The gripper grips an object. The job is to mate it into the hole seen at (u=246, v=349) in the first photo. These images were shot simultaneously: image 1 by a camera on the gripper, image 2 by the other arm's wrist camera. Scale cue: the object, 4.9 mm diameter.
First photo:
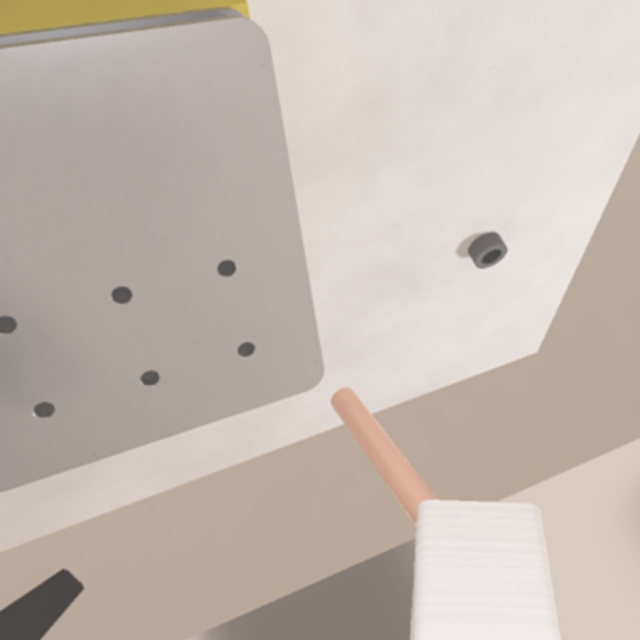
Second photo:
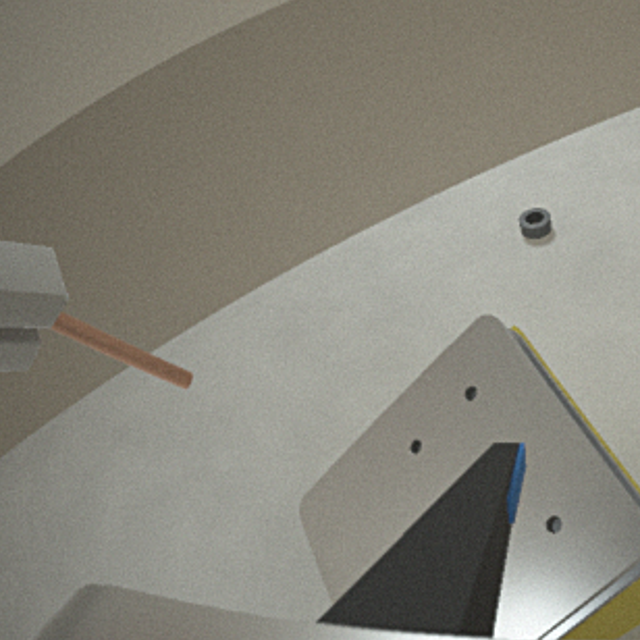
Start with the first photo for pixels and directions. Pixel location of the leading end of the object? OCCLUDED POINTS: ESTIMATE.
(342, 398)
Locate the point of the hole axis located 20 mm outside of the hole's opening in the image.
(265, 386)
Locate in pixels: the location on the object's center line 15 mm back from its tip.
(376, 444)
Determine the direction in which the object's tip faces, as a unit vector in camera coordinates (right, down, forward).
[-0.50, -0.47, 0.73]
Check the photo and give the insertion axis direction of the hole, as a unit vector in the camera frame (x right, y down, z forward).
[-0.47, -0.49, 0.74]
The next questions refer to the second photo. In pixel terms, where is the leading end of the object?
(189, 381)
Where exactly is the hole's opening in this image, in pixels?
(470, 393)
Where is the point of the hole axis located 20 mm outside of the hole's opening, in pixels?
(432, 373)
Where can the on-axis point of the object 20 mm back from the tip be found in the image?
(125, 352)
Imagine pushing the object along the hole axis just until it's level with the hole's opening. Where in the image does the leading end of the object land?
(390, 457)
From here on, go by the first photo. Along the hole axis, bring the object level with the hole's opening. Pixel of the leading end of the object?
(234, 228)
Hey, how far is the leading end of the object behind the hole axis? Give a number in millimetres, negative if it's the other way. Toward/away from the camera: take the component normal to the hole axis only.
-36.1
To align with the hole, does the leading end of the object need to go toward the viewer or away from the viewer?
Away
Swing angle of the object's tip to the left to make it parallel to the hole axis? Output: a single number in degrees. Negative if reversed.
-2
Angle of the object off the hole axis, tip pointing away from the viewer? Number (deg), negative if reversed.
0
